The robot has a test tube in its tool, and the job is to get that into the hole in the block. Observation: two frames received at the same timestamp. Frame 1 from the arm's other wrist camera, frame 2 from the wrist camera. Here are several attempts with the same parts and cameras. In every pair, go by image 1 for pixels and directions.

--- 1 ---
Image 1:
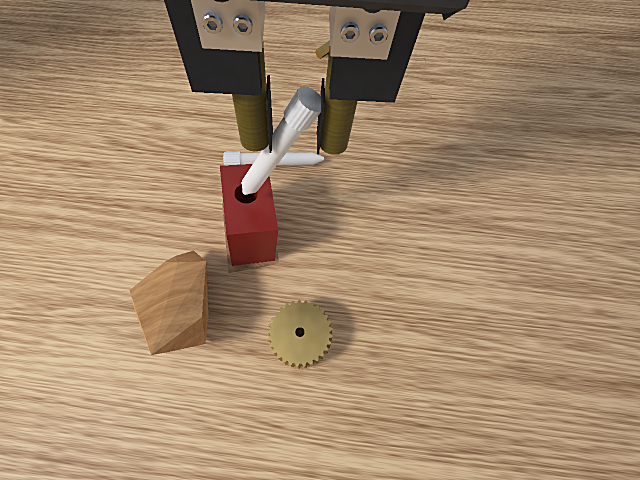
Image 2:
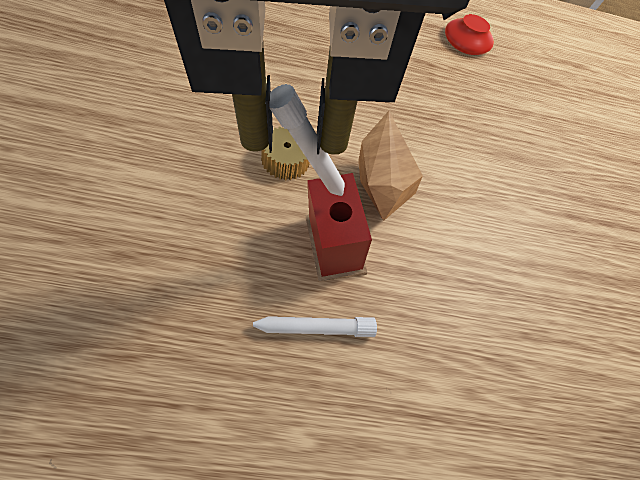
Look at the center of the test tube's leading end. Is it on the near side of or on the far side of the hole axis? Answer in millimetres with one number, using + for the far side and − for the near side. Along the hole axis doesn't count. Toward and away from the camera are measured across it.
-6
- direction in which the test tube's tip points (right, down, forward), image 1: [-0.51, 0.38, 0.77]

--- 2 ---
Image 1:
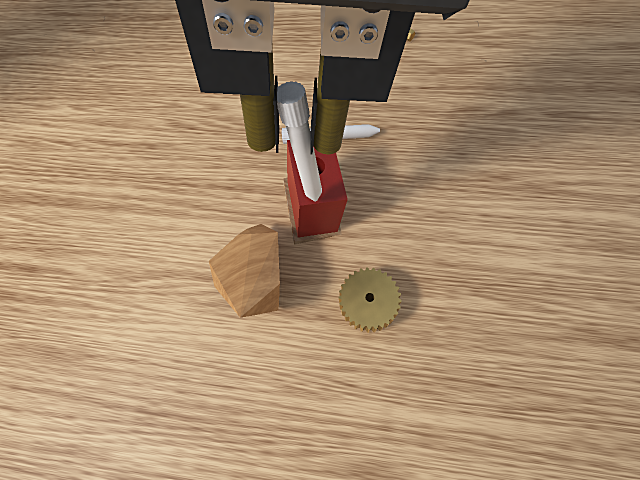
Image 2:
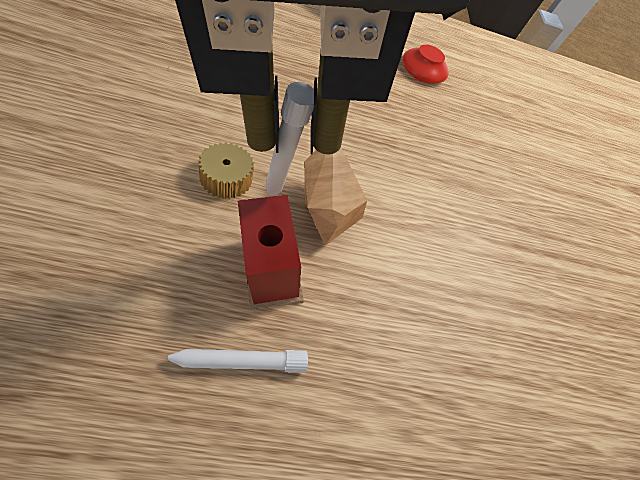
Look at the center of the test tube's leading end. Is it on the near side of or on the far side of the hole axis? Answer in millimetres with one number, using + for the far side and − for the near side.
-24
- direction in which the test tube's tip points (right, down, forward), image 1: [0.12, 0.44, 0.89]

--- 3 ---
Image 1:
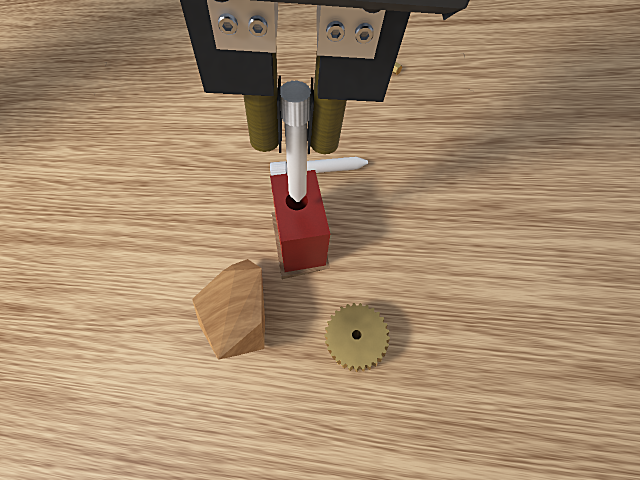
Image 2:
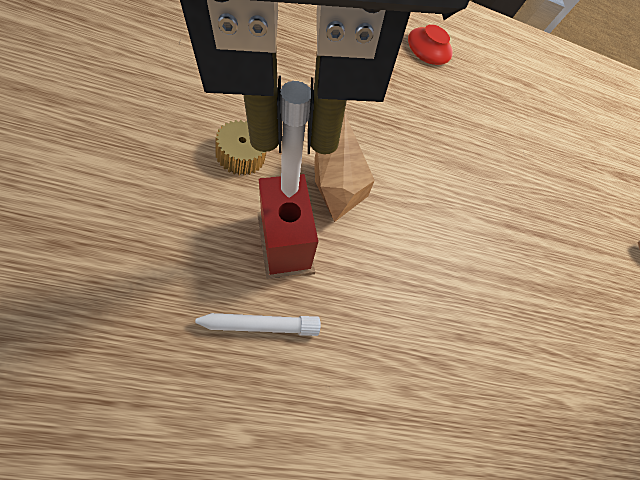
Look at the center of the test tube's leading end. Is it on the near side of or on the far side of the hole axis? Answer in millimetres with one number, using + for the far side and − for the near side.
-6
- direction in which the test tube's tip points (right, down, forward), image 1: [-0.04, 0.45, 0.89]

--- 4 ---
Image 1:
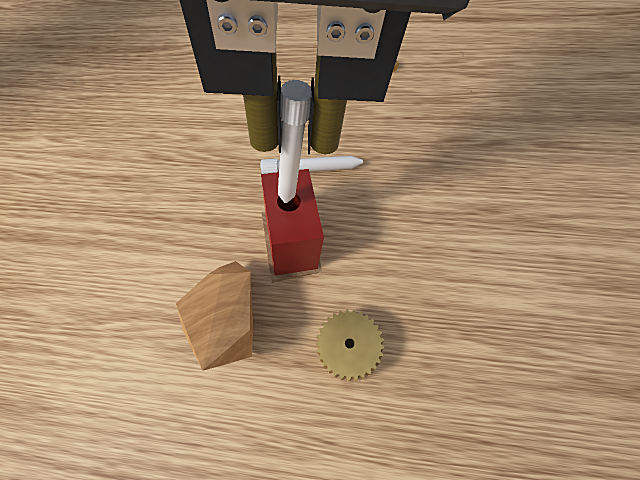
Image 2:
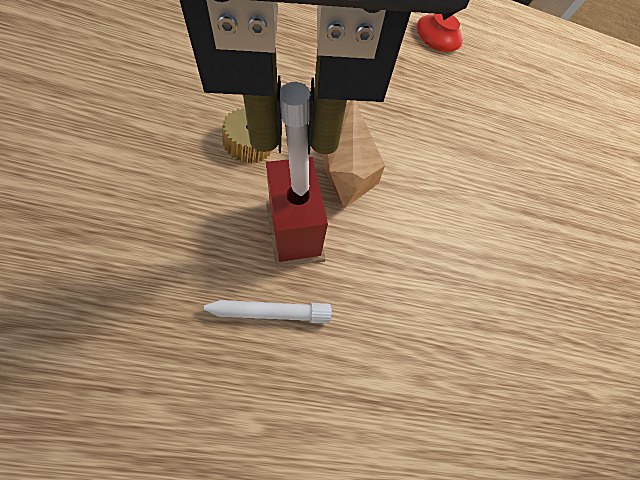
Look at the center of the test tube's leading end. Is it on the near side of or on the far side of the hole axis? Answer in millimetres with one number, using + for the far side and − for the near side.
0
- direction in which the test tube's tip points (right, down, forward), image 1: [-0.14, 0.47, 0.87]
